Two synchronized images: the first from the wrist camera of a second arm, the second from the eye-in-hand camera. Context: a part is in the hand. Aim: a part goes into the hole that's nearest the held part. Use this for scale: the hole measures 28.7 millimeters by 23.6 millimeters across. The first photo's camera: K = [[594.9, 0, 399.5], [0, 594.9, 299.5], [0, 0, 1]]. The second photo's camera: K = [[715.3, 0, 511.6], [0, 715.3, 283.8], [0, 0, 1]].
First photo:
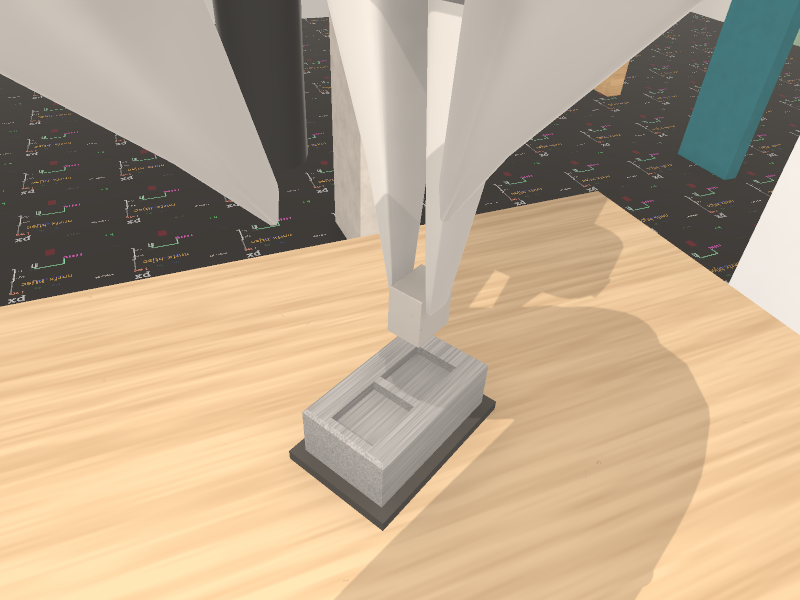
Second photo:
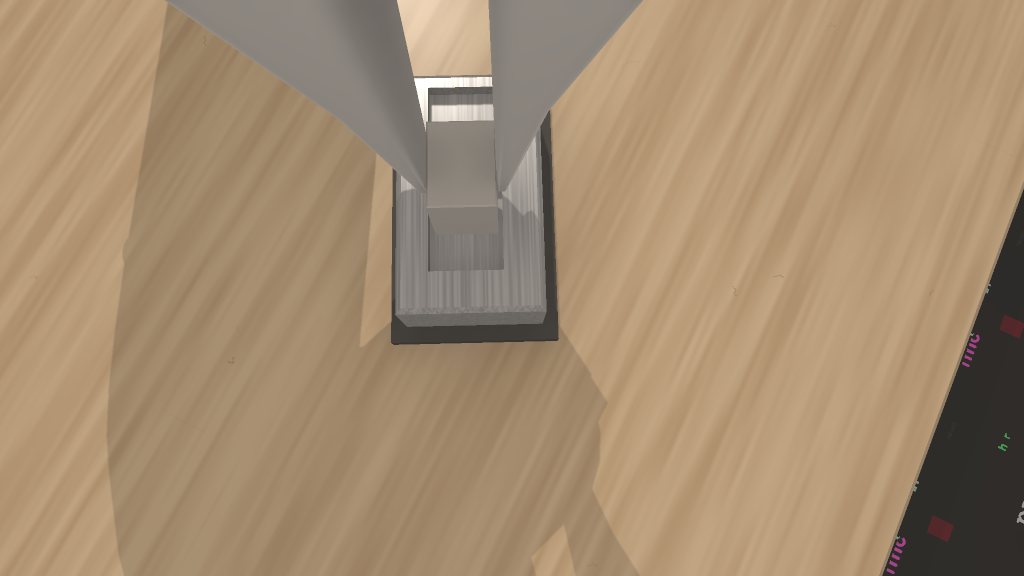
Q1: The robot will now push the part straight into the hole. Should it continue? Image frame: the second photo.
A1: Yes. It's lined up and straight, so push it straight in.
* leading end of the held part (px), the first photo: (418, 327)
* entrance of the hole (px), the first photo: (418, 371)
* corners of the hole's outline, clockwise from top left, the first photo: (380, 376), (417, 345), (456, 367), (420, 401)
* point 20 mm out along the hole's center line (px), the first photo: (421, 340)
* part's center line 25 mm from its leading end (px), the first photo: (421, 282)
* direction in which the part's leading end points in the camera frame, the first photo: [-0.04, 0.78, 0.62]
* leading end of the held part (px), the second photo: (466, 195)
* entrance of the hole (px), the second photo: (465, 226)
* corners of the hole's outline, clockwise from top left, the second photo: (427, 183), (501, 182), (504, 269), (428, 271)
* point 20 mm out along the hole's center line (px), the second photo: (461, 206)
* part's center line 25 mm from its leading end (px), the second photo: (461, 163)
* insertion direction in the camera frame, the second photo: [-0.01, 0.20, 0.98]
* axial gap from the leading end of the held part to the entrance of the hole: 27.7 mm
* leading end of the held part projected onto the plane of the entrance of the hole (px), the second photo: (471, 223)
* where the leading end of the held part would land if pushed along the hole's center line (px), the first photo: (414, 370)
